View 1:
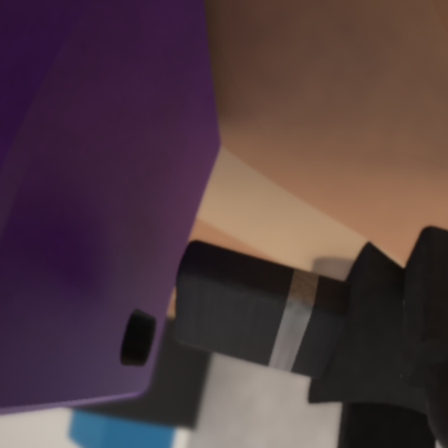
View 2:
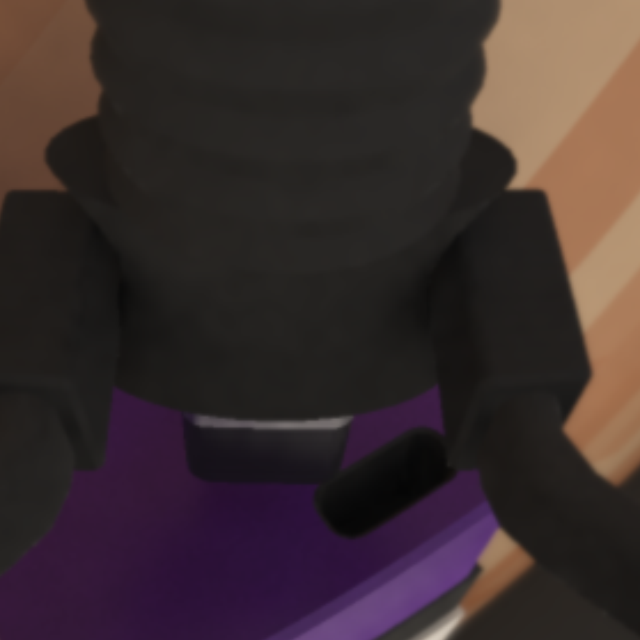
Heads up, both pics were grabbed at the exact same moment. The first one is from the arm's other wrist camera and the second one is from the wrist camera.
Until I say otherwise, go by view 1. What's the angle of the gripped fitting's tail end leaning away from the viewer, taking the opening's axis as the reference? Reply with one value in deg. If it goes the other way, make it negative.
2
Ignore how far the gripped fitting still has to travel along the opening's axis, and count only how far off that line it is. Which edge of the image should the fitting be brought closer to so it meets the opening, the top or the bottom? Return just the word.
bottom
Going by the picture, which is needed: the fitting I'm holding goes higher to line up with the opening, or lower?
lower
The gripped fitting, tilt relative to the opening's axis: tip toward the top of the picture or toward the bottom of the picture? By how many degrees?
0°
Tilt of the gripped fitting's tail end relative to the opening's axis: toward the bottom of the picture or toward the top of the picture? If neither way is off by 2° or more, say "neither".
neither
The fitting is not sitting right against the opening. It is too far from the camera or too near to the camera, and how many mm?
Too near to the camera, by 10.8 mm.
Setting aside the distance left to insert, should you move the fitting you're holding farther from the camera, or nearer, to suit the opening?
Farther
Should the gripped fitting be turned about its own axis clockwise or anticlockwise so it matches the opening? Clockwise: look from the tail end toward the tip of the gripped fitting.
anticlockwise
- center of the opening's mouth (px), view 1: (139,339)
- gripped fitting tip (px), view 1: (182,292)
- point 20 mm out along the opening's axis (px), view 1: (272,377)
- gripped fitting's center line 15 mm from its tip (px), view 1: (298,325)
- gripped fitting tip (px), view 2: (263,456)
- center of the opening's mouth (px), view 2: (388,481)
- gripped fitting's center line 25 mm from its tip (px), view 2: (272,319)
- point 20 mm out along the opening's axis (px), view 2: (413,394)
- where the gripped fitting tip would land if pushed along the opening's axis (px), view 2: (264,481)
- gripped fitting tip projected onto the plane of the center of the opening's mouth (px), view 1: (133,277)
